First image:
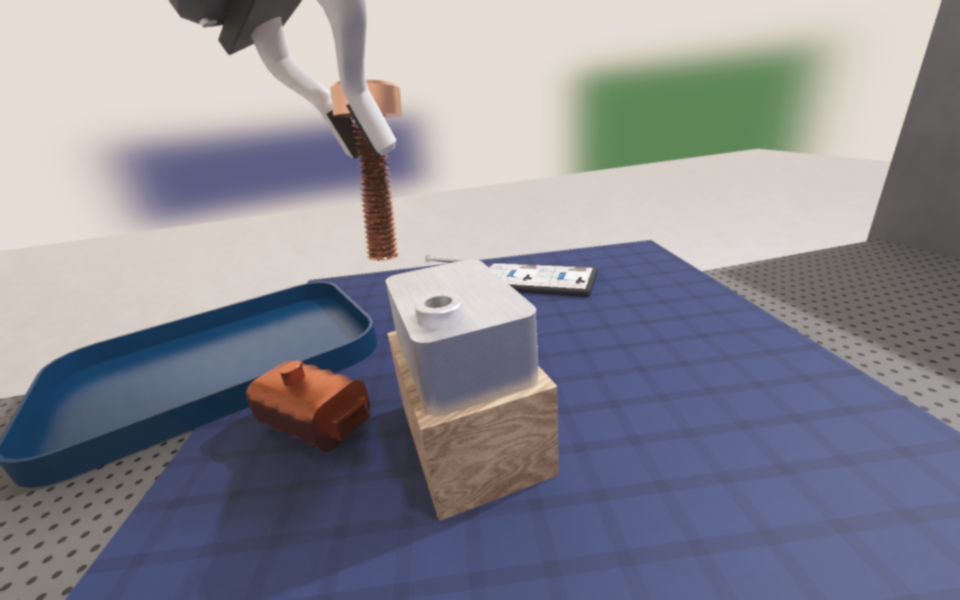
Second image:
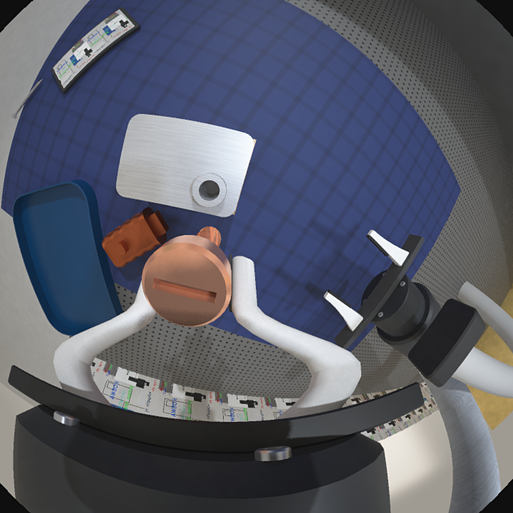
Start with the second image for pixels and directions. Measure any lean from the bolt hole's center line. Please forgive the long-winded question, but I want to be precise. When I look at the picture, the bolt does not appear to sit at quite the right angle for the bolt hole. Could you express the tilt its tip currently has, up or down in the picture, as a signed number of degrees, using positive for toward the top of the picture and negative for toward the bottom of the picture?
-7°
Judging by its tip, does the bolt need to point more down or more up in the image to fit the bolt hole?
up
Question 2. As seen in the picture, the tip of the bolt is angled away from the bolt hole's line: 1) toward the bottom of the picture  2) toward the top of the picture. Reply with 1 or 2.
1
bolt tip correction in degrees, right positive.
-2
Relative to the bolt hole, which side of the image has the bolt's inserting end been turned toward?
Right
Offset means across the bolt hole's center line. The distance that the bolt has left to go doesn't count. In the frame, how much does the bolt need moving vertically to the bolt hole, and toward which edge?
20.8 mm, toward the top edge
